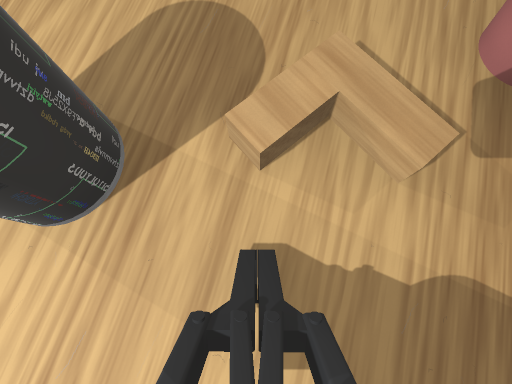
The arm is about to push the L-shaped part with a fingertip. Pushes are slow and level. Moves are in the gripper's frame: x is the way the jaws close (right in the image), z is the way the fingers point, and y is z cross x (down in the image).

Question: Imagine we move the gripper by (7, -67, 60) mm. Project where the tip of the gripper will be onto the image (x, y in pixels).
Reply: (270, 103)

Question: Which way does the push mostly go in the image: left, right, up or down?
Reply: up

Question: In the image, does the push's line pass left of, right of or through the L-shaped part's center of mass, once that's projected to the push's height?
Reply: Left of it

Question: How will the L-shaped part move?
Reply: It slides, and turns clockwise by about 35° (seen from above).

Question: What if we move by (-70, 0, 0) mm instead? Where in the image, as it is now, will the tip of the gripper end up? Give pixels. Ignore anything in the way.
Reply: (119, 257)

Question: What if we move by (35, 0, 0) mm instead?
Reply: (327, 259)

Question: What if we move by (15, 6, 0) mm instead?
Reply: (285, 267)

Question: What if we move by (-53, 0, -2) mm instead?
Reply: (151, 260)

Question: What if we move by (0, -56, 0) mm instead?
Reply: (257, 151)
